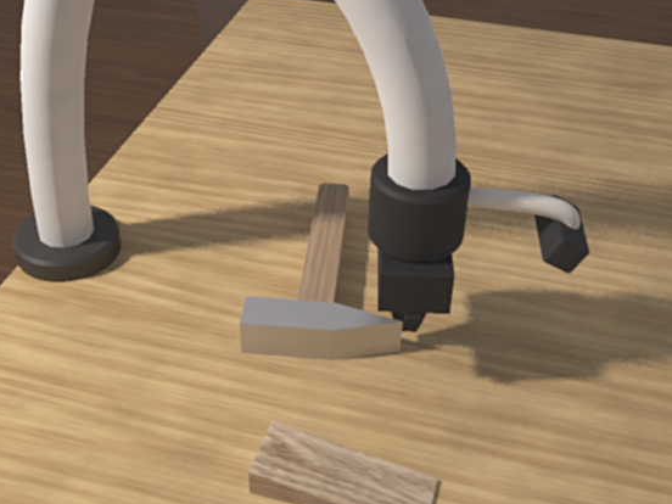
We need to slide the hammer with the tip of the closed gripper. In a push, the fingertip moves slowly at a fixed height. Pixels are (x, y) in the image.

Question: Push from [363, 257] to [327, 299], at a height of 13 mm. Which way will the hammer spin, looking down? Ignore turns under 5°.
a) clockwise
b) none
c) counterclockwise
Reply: c
